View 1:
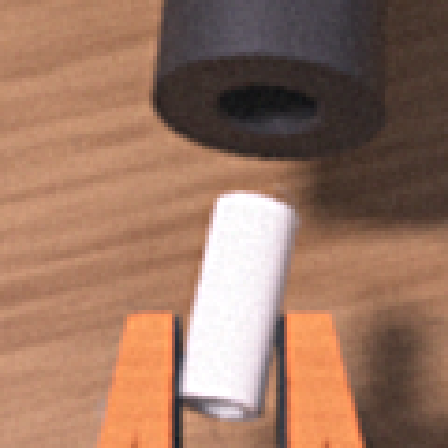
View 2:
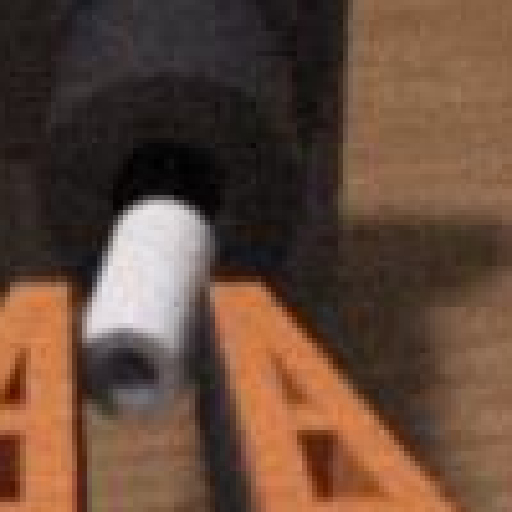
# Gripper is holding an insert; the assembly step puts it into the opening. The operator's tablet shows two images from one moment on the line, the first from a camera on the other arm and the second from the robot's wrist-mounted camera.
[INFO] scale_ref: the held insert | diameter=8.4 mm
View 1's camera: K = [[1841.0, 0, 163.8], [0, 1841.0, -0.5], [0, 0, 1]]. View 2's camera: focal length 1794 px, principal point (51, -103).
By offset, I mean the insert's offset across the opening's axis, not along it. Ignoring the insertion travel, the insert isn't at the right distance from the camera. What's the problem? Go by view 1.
It's too close to the camera.
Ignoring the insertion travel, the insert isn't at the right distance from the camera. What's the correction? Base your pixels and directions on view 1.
Move it farther from the camera.
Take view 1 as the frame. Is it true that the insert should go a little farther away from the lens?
Yes
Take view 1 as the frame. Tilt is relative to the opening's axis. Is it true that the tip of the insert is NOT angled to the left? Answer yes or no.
yes
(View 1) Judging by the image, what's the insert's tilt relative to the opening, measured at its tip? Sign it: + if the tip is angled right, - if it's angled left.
6.2°
